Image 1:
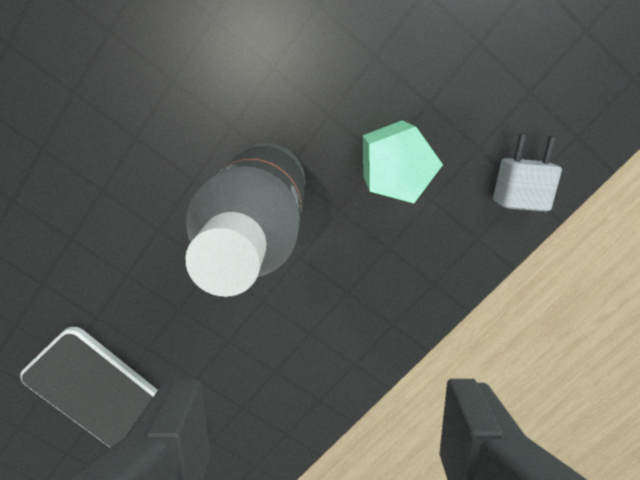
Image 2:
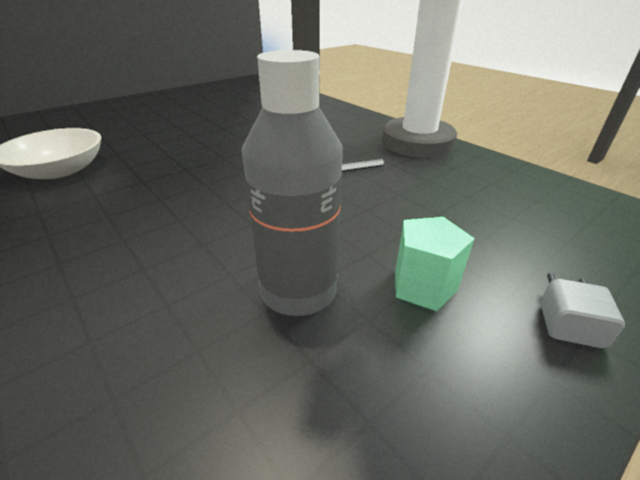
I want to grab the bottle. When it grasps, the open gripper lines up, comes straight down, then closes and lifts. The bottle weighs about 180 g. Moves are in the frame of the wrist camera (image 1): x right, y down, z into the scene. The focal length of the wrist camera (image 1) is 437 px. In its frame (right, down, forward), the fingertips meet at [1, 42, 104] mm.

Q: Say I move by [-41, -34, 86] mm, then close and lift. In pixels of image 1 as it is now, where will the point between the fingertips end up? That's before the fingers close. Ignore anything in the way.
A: [227, 259]

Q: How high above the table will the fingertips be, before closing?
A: 123 mm

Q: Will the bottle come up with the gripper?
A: Yes

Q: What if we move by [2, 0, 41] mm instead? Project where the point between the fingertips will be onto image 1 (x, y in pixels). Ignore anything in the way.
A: [328, 367]

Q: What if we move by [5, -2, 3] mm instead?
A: [343, 406]

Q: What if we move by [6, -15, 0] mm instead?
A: [349, 357]

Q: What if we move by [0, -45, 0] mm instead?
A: [324, 229]
